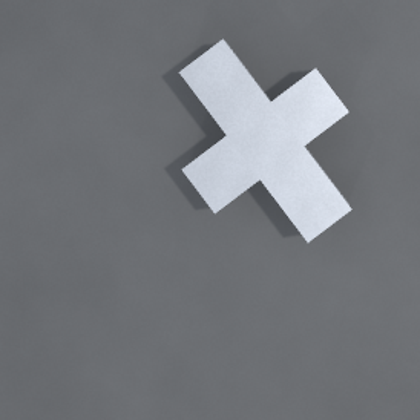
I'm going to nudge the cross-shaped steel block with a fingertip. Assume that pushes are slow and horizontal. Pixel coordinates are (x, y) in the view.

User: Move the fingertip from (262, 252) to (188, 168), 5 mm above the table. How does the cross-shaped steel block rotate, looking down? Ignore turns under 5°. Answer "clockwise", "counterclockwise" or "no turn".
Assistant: clockwise
